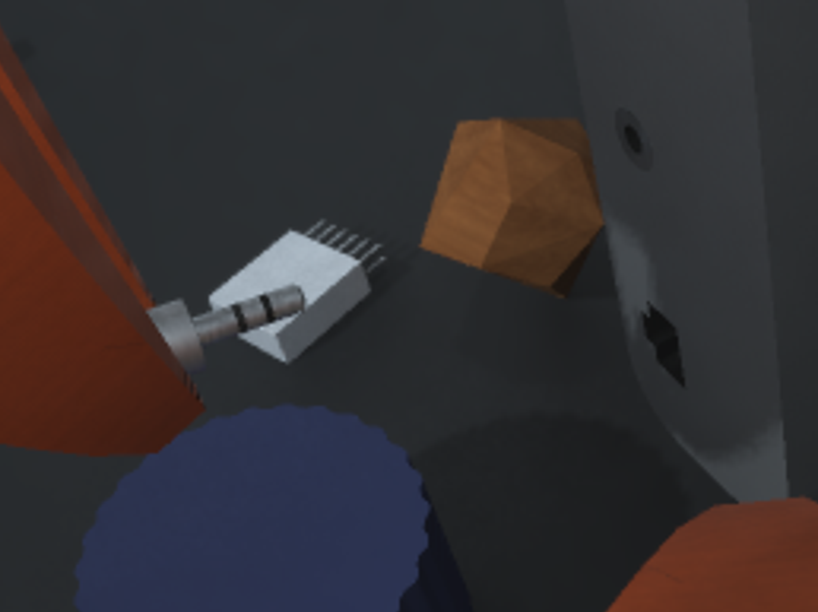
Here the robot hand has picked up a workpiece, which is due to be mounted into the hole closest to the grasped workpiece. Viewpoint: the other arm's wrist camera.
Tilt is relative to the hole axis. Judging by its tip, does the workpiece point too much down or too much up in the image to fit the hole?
down

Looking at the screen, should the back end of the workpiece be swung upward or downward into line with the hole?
downward

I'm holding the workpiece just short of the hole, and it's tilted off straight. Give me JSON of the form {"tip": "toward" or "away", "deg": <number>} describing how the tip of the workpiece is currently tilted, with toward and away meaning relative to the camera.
{"tip": "away", "deg": 7}

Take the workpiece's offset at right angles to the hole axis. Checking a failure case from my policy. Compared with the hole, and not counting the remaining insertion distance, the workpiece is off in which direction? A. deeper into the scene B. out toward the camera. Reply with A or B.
A

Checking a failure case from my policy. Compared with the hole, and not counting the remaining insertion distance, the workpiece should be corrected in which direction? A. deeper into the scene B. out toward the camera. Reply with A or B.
B

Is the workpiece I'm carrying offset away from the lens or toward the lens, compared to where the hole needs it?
It's offset away from the lens.
